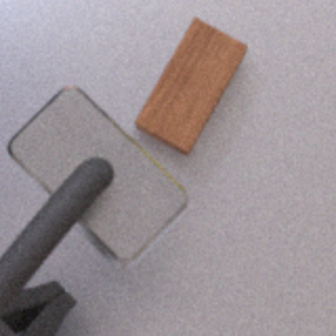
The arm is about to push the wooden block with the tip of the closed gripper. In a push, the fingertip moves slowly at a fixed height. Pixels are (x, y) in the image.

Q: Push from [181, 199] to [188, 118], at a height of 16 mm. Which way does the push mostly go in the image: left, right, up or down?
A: up

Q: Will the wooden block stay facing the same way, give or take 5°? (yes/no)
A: yes
